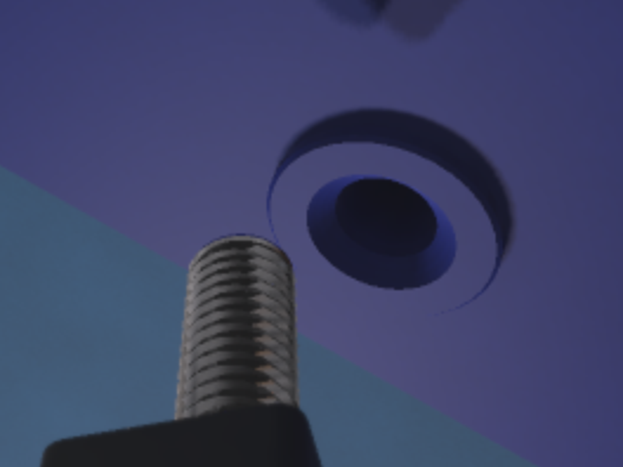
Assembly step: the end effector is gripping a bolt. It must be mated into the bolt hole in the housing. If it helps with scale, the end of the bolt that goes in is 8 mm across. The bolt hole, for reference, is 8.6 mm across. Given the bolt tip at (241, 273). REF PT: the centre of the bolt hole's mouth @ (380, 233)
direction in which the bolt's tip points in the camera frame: [0.00, -0.48, 0.88]
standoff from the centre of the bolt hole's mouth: 10 mm
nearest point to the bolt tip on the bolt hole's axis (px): (346, 330)
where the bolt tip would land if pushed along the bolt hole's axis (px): (283, 182)

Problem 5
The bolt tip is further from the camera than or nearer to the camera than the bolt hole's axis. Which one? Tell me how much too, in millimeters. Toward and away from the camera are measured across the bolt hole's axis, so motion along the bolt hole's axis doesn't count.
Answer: 1 mm nearer

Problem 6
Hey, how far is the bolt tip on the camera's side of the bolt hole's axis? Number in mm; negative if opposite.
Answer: +1

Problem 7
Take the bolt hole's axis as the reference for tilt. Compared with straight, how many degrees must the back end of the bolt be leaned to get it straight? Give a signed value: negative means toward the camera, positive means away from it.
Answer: +12°

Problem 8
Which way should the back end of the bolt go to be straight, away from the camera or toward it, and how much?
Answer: Away from the camera, 12 degrees.

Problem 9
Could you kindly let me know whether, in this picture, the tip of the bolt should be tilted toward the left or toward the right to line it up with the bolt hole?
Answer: The tip should be tilted toward the right.
